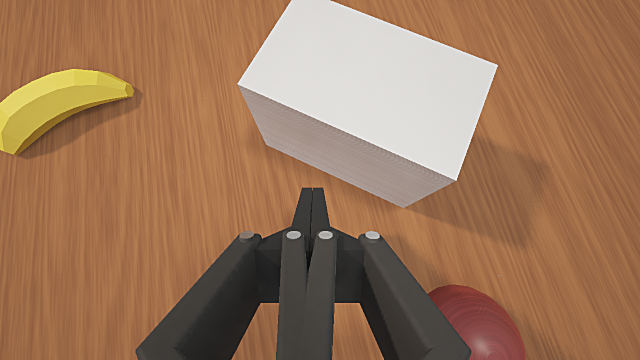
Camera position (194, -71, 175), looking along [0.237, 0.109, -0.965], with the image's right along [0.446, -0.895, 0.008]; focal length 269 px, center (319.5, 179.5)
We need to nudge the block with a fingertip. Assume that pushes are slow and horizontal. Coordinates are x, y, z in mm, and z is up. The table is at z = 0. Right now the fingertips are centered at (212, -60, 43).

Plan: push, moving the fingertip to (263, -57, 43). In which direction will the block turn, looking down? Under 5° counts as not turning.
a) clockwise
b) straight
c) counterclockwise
b

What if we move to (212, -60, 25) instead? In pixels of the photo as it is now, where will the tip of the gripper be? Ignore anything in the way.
(313, 212)

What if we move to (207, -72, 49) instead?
(330, 228)

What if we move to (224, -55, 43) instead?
(315, 183)

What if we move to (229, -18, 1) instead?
(269, 169)

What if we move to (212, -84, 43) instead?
(357, 230)

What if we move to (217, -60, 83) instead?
(316, 178)
